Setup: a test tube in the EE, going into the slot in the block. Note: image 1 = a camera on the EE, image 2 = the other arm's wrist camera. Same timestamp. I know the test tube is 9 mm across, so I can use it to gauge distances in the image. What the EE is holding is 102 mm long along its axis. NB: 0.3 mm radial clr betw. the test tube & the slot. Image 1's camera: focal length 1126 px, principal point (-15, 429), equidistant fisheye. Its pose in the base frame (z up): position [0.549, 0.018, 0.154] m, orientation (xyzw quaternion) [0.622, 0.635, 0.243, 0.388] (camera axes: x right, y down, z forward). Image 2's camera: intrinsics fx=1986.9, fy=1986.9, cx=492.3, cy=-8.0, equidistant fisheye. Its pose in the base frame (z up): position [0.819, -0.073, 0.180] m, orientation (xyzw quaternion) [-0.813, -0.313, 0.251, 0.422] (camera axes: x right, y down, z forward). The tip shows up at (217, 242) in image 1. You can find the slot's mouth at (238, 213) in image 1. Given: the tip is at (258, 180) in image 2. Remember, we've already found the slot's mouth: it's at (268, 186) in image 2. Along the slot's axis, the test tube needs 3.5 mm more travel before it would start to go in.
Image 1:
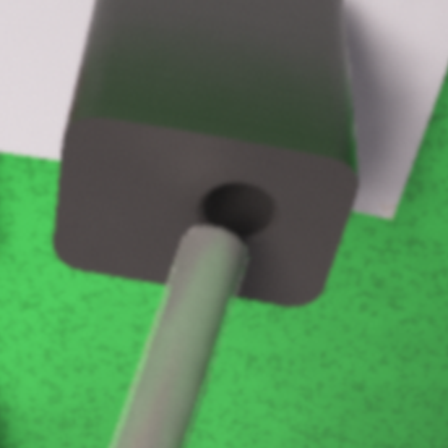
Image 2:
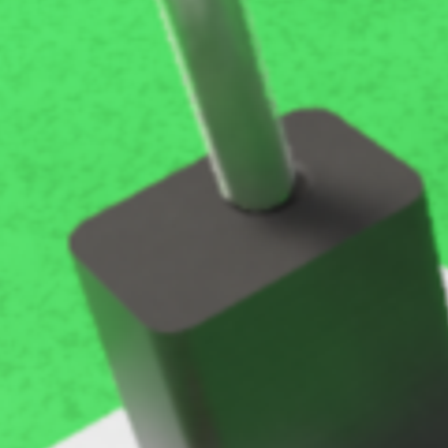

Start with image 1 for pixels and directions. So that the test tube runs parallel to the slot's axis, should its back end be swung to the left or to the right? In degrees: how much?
12° right
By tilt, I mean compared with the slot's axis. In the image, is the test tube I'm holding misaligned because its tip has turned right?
Yes
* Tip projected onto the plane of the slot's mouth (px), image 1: (218, 225)
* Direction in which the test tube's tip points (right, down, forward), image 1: [0.35, -0.90, 0.25]
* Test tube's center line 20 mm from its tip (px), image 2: (229, 87)
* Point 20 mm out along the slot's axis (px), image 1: (231, 325)
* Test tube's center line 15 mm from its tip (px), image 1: (184, 343)
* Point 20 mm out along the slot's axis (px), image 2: (233, 49)
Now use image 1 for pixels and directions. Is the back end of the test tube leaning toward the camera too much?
No
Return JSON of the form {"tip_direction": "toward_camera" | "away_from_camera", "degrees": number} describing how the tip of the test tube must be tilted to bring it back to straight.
{"tip_direction": "away_from_camera", "degrees": 19}
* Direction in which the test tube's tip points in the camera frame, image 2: [0.06, 0.59, 0.80]
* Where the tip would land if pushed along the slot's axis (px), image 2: (264, 203)
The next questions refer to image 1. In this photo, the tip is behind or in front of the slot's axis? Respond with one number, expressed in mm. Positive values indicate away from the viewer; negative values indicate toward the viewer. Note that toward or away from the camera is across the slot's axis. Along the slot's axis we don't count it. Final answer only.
2.3
